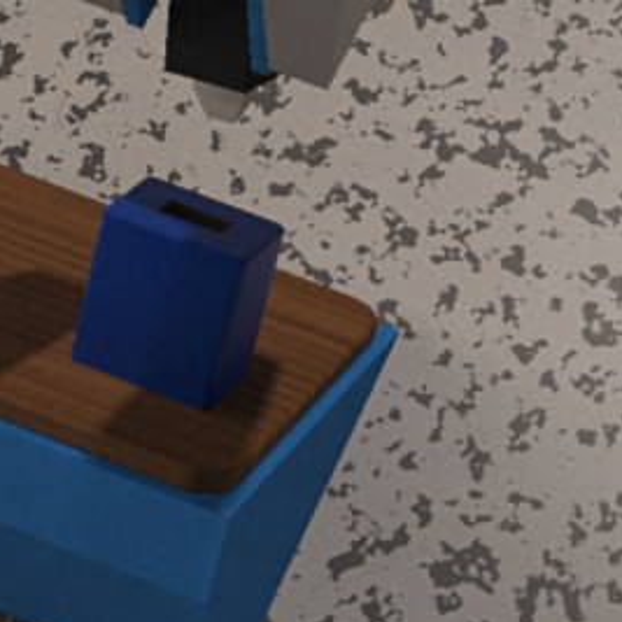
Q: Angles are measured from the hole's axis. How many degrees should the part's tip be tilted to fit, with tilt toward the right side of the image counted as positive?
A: -9°
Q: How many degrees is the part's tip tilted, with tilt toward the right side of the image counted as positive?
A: 9°
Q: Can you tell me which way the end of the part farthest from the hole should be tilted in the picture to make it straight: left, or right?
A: Right
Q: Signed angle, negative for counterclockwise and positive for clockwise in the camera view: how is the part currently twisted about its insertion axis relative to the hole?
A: 9°
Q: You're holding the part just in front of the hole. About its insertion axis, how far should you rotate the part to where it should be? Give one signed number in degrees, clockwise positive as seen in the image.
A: -9°
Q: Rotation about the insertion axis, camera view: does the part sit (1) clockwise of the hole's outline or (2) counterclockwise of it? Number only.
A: 1
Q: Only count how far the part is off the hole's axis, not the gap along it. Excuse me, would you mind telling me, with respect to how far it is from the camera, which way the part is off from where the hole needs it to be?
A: Too near the camera
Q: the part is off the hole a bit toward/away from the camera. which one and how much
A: toward, 1.3 mm
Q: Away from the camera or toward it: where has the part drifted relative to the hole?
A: Toward it
